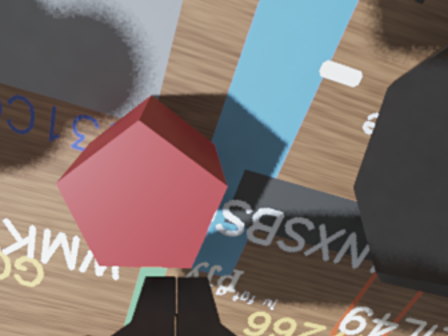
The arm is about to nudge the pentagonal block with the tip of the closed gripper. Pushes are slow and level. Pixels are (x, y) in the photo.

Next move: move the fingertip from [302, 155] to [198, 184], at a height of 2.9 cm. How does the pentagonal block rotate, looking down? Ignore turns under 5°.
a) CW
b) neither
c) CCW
b

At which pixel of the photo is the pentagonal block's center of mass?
[148, 183]

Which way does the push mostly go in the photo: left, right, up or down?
left
